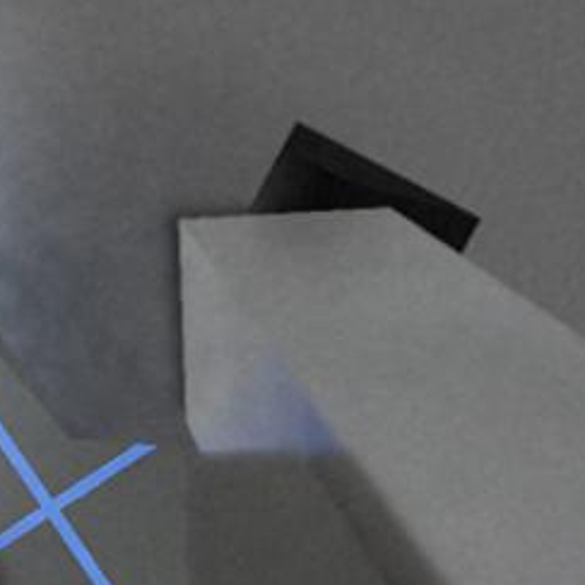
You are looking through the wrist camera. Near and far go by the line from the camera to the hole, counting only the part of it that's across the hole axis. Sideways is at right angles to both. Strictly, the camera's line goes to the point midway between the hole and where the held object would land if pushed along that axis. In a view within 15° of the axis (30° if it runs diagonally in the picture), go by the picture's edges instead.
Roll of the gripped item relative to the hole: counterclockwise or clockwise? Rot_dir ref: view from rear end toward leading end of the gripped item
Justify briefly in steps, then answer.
Across its leading end, its midline runs from (183, 321) to (391, 310)
Matched to the hole, that would run from (196, 268) to (377, 362)
So it's rolled about 31° counterclockwise
=> counterclockwise
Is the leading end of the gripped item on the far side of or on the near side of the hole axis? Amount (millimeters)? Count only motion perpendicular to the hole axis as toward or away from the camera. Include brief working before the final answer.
Leading end at (286, 315), hole at (338, 262)
Gap along the axis ≈ 3.0 mm
Pushed straight in, it lands at (278, 310)
Its miss has a component of 27.9 px to the near side
Scale that way ≈ 12.08 px/mm
Offset = 27.9 / 12.08 = 2.3 mm
=> near side, 2.3 mm
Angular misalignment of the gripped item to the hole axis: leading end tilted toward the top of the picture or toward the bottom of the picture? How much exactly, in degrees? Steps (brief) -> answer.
Leading end at (286, 315)
50 mm back along its center line: (475, 546)
If it were straight, that would be at (512, 467)
The difference has a component of 86.6 px toward the bottom of the picture
At about 19.86 px/mm, that's 86.6 / 19.86 = 4.4 mm
Its rear end leans asin(4.4 / 50) = 5° that way, so its leading end points toward the top of the picture
=> up, 5°
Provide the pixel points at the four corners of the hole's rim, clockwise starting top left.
(296, 120), (482, 218), (380, 403), (195, 307)
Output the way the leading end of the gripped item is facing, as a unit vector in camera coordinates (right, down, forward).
[0.02, -0.17, 0.99]
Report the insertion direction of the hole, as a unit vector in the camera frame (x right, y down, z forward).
[-0.01, -0.09, 1.00]
